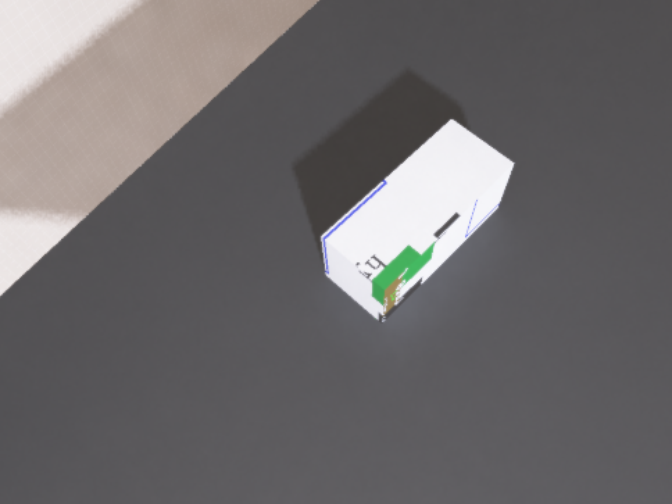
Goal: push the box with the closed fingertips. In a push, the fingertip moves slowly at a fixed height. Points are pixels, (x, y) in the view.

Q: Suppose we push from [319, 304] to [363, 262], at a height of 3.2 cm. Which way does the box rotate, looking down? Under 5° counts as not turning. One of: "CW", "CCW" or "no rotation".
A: no rotation
